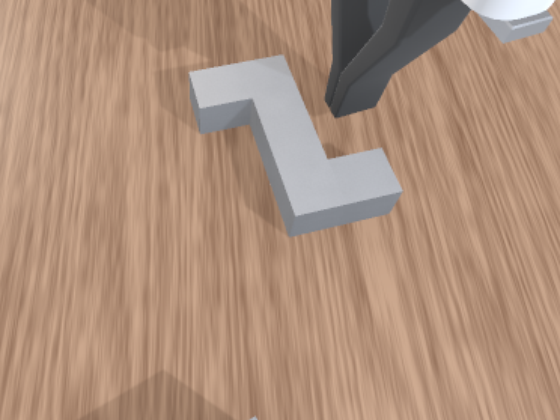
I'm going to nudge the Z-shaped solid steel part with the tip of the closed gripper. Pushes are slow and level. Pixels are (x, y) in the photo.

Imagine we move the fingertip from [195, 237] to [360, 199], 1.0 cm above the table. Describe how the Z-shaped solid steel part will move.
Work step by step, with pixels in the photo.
In the photo, it goes mostly right.
The center of mass is at [285, 140].
The push's line passes below the center of mass.
Pushing right, below the center of mass, turns it counterclockwise.
Answer: It slides, and turns counterclockwise by about 40° (seen from above).
